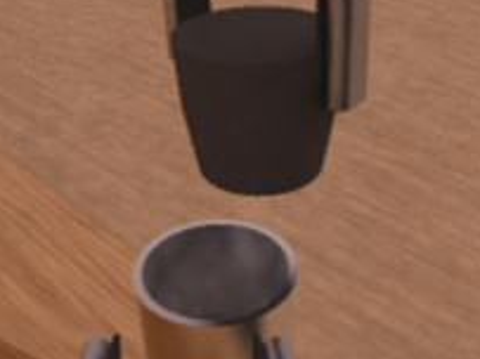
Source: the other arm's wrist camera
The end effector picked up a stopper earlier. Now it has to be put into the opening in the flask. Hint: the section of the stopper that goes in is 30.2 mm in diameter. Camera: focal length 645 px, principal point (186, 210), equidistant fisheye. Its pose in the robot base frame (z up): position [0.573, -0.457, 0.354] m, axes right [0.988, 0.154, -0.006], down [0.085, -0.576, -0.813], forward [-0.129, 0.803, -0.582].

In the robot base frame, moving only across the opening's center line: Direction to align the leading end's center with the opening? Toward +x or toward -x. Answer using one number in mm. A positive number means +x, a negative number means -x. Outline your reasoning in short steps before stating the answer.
Move to the right ≈ -10.3 mm, along [0.99, 0.11, 0.07]
Move away from the viewer ≈ -10.2 mm, along [-0.11, 0.99, -0.01]
x: -10.3 × 0.99 + -10.2 × -0.11 = -9.1 mm
=> -9.1
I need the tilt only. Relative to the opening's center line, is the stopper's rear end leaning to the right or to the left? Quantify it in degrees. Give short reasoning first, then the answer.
Leading end at (260, 161)
20 mm back along its center line: (258, 71)
If it were straight, that would be at (258, 71)
The difference has a component of 0.0 px to the right
At about 5.29 px/mm, that's 0.0 / 5.29 = 0.0 mm
Its rear end leans asin(0.0 / 20) = 0° that way
=> 0 deg
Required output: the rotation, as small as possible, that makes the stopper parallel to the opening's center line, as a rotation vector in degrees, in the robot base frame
[0, 0, 0]
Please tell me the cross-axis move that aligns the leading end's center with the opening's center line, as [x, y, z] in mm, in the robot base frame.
[-9.1, -11.3, -0.7]
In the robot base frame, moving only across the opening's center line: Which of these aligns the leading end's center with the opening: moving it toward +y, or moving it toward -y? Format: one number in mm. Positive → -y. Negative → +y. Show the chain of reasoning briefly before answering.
Move to the right ≈ -10.3 mm, along [0.99, 0.11, 0.07]
Move away from the viewer ≈ -10.2 mm, along [-0.11, 0.99, -0.01]
y: -10.3 × 0.11 + -10.2 × 0.99 = -11.2 mm
=> 11.2
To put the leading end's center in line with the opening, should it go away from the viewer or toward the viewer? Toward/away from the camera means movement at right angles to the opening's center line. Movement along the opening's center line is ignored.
toward
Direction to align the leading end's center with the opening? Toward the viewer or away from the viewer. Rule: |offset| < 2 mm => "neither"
toward
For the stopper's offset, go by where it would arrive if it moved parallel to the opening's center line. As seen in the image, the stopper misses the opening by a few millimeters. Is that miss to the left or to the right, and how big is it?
To the right, 10.3 mm
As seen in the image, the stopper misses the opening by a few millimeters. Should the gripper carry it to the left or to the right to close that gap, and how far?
To the left, 10.3 mm
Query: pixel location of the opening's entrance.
(215, 267)
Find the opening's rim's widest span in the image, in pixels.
148 px
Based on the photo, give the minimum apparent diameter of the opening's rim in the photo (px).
96 px
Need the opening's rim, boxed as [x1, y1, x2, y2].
[141, 224, 289, 320]
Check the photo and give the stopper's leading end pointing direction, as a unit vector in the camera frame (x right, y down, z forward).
[0.08, 0.82, 0.57]
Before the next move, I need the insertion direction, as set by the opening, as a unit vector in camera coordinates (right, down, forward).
[0.08, 0.82, 0.57]
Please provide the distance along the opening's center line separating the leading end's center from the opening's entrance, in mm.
19.1 mm
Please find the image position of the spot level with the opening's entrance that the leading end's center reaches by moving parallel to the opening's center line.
(262, 236)
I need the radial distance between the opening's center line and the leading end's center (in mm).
14.5 mm
